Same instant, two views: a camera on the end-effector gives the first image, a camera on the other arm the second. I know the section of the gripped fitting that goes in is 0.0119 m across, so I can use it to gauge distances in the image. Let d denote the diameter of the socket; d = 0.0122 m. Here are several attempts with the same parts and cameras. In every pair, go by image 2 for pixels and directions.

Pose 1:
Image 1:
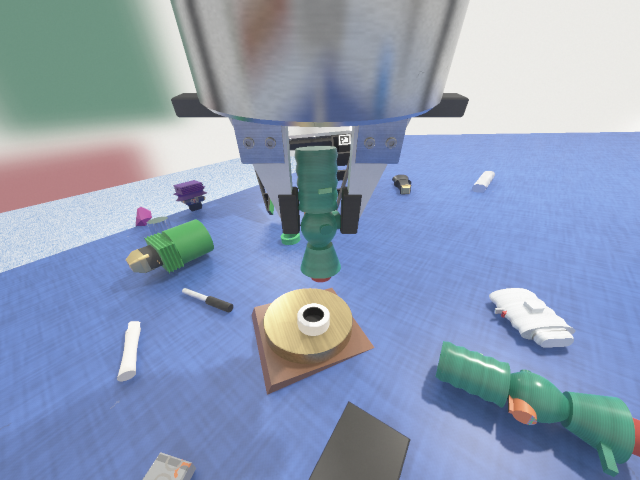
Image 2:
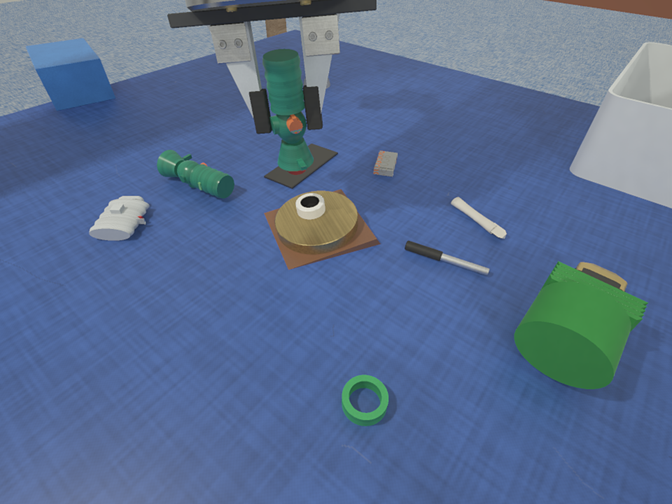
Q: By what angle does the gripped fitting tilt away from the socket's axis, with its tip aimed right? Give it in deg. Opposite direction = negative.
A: -2
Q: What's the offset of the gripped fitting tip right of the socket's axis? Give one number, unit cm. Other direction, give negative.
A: -0.46
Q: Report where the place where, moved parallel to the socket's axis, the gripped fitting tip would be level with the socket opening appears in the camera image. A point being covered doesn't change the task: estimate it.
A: (303, 203)
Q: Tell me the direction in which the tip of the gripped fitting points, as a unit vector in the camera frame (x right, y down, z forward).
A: [0.04, 0.69, 0.72]
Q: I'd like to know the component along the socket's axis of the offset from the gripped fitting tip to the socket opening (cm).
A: 2.64

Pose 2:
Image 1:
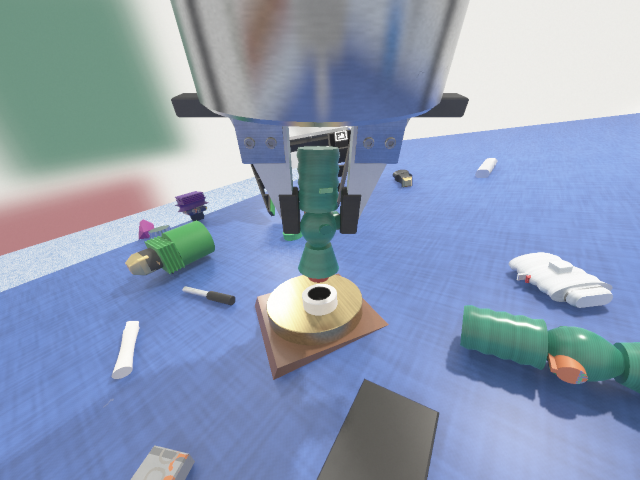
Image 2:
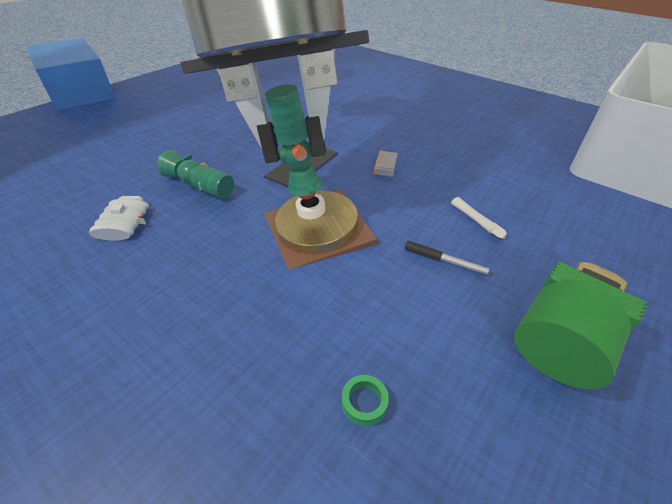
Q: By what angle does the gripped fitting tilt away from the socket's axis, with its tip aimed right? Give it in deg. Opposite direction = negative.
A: +4
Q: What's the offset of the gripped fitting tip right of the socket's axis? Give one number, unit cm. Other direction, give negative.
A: -0.08
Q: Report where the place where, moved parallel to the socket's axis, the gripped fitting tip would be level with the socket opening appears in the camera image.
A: (309, 204)
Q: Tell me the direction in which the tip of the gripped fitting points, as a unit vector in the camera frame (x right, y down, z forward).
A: [0.15, 0.72, 0.68]
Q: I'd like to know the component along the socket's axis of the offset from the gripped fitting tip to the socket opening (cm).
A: 0.87
